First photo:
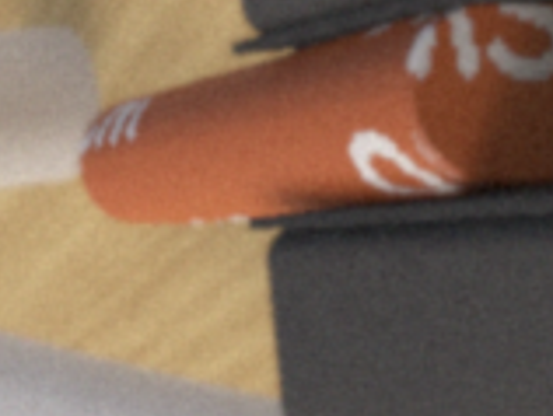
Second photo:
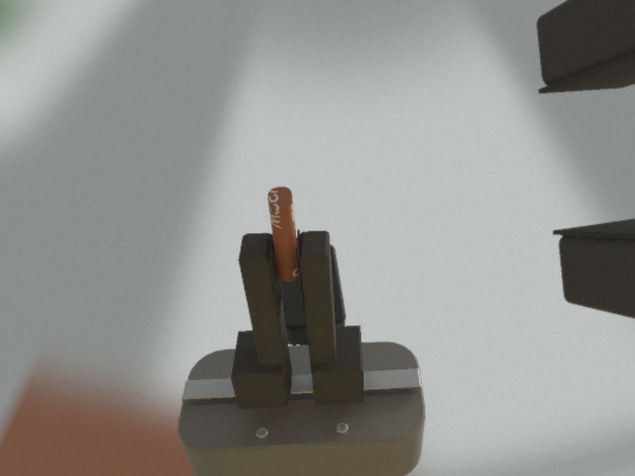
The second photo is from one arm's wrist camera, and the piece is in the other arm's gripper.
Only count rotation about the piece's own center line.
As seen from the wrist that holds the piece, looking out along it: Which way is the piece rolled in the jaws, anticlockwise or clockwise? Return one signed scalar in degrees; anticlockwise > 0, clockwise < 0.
-5.4
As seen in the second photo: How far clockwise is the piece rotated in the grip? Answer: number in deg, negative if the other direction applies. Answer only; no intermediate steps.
-5.4
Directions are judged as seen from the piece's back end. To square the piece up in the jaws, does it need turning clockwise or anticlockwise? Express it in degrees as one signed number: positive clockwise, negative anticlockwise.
-5.4
